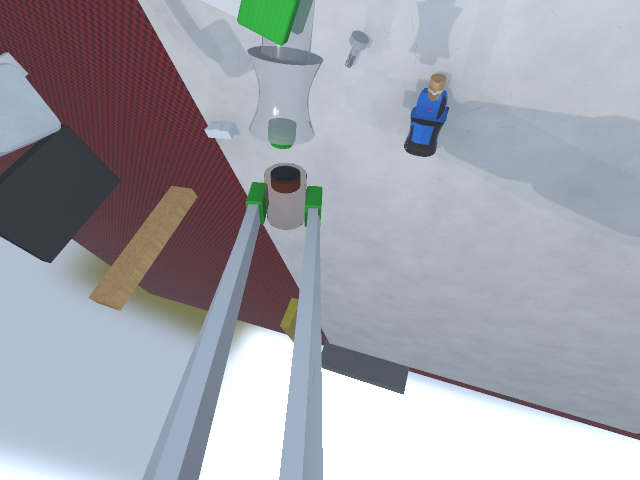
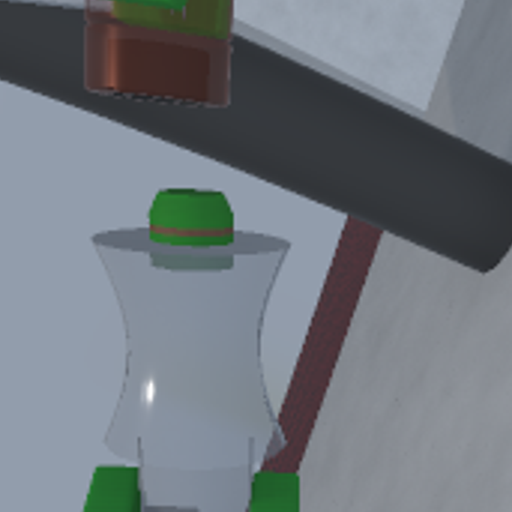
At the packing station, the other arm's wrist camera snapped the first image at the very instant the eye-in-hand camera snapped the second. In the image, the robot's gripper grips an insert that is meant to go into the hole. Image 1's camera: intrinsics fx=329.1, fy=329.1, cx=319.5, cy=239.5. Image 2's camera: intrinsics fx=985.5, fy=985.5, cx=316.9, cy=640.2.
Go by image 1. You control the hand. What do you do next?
Tilt the insert's rear end 4° to the left and 2° toward the viewer, pivoting on its leading end. Move the insert 1.4 mm to the right and 5.5 mm toward the viewer. Then push it straight in.
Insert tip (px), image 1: [281, 144]
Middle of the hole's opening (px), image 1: [285, 173]
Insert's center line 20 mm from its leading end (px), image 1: [284, 92]
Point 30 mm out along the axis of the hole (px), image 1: [284, 99]
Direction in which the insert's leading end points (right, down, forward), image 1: [-0.12, 0.76, 0.64]
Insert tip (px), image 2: [191, 192]
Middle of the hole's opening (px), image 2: [157, 99]
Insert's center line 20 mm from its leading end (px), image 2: [194, 351]
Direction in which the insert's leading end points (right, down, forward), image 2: [0.04, -0.87, -0.49]
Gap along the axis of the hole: 10.1 mm
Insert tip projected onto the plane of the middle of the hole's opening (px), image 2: [194, 102]
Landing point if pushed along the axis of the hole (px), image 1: [282, 166]

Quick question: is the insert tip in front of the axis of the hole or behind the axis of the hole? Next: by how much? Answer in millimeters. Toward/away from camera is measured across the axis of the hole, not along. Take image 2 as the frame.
In front, 3.4 mm
